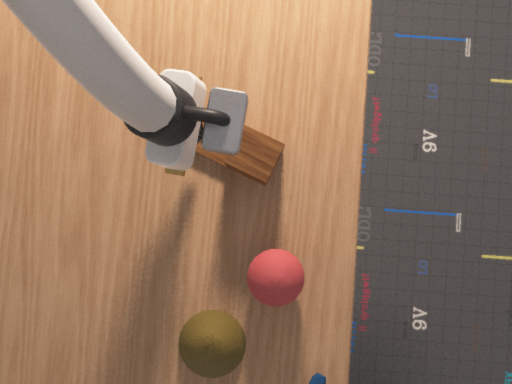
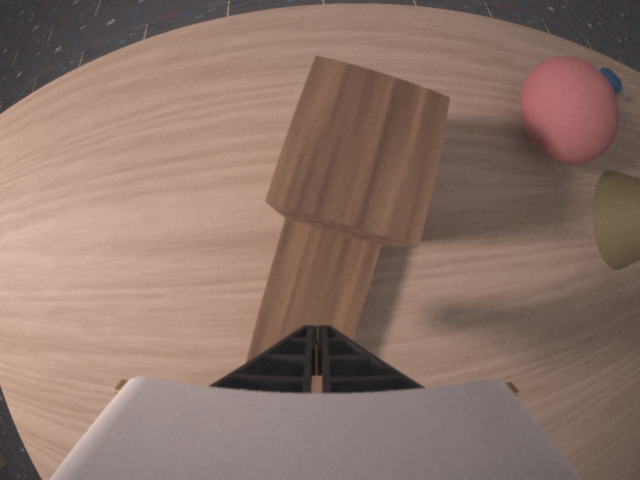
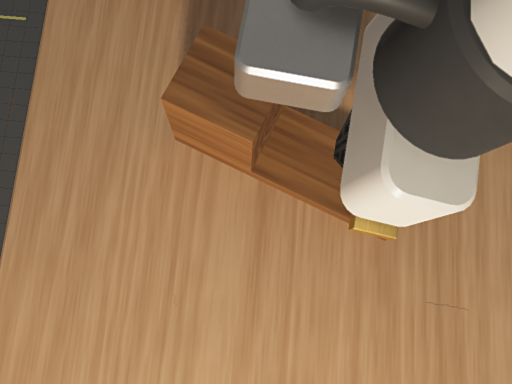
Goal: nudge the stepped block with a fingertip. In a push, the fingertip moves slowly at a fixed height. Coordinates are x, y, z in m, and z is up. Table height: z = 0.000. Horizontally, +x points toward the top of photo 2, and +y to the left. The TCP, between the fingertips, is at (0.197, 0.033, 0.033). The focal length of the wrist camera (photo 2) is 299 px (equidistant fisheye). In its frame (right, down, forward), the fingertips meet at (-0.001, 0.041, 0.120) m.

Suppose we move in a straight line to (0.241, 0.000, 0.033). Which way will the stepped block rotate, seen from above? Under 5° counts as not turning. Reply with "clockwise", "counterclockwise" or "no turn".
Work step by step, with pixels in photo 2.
The push goes from (317, 338) to (395, 232).
In photo 2, it goes mostly up.
The center of mass is at (342, 206).
The push's line passes right of the center of mass.
Pushing up, right of the center of mass, turns it counterclockwise.
Answer: counterclockwise

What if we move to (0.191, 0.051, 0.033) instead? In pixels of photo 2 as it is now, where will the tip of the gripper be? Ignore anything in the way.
(274, 349)
